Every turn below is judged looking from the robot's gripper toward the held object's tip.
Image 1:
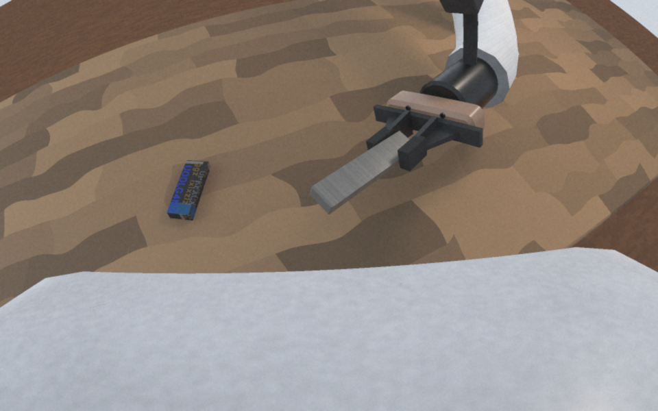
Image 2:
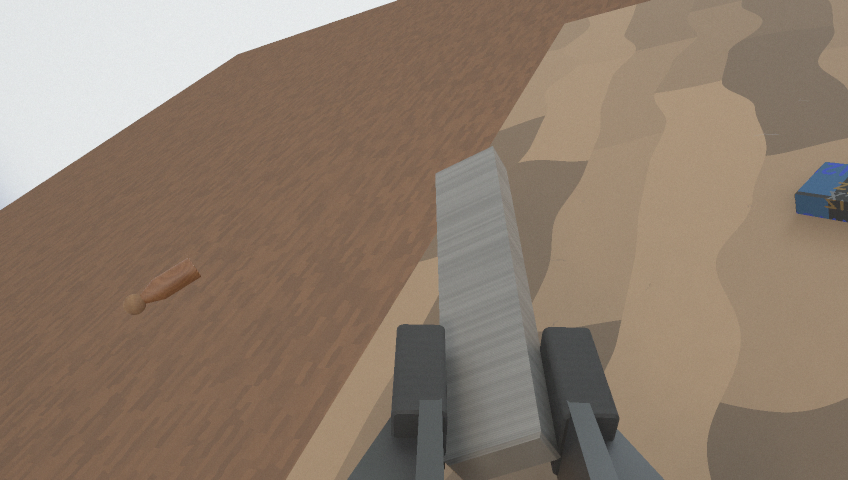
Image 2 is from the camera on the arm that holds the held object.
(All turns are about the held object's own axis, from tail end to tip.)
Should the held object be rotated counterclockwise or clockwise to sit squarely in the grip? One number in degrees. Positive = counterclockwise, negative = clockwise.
-31

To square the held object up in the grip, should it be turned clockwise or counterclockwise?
clockwise

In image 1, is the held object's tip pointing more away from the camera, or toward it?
toward

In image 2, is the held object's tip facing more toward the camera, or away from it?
away
